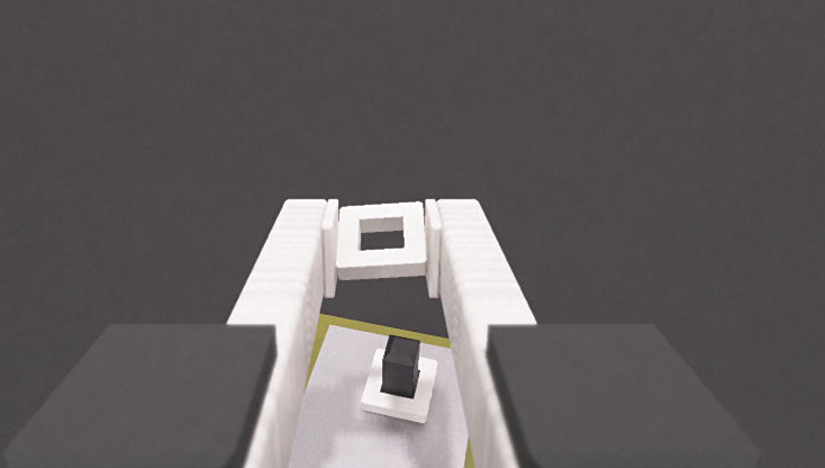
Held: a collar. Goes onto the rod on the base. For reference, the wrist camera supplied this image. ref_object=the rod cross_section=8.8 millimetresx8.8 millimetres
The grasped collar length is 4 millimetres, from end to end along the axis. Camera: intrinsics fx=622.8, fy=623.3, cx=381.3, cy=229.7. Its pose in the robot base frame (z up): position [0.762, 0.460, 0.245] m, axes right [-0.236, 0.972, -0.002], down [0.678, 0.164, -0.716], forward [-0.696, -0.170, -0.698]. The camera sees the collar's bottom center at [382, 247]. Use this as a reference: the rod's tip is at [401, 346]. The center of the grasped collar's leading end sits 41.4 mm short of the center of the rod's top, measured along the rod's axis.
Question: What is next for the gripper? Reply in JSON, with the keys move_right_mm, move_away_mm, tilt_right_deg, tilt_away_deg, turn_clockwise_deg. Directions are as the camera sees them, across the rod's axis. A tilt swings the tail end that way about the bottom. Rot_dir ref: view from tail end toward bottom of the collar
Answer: {"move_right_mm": 5.0, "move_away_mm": 3.0, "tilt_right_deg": 5, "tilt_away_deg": 0, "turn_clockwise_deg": 14}
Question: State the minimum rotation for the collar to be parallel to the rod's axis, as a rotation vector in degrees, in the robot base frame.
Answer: [-5, -1, 0]
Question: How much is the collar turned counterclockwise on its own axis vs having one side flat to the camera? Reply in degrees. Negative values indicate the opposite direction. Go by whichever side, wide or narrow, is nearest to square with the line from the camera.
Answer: -5.0
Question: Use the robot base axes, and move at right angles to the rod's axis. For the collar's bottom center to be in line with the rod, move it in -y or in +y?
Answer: +y
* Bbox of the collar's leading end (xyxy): [338, 215, 427, 281]
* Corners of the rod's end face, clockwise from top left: [394, 336], [412, 340], [408, 355], [390, 352]
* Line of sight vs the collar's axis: 45.0°
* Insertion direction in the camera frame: [0.00, 0.72, 0.70]
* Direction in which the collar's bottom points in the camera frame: [0.09, 0.72, 0.69]
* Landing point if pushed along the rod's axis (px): [382, 355]
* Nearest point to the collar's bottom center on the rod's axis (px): [405, 237]
